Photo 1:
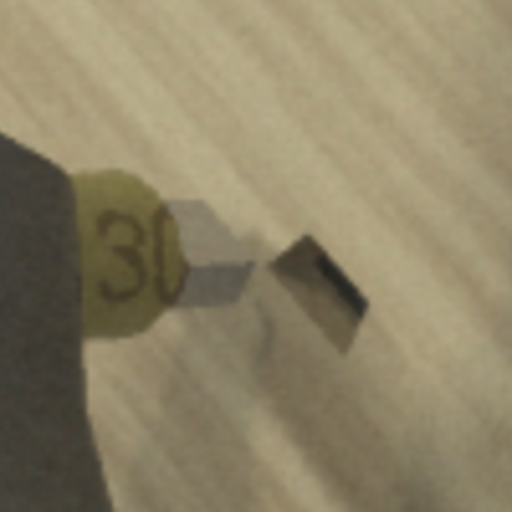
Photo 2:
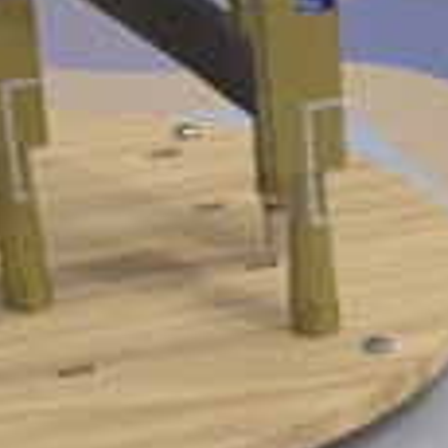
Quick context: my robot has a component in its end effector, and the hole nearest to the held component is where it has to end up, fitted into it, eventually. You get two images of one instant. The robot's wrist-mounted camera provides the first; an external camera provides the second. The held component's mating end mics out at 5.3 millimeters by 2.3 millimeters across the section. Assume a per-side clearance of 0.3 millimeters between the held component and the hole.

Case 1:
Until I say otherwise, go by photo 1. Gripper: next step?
Shift the component 2.2 mm toward the bottom of the picture and 3.9 mm to the near side. Then push it straight in.
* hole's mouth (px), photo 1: (321, 289)
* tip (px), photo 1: (218, 247)
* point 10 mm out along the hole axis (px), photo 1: (200, 297)
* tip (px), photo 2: (283, 241)
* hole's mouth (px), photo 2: (260, 265)
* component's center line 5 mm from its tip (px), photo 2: (281, 209)
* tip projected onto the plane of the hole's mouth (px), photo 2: (284, 258)
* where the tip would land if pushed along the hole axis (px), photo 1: (249, 245)
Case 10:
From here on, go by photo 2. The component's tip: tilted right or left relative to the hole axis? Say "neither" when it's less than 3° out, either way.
neither
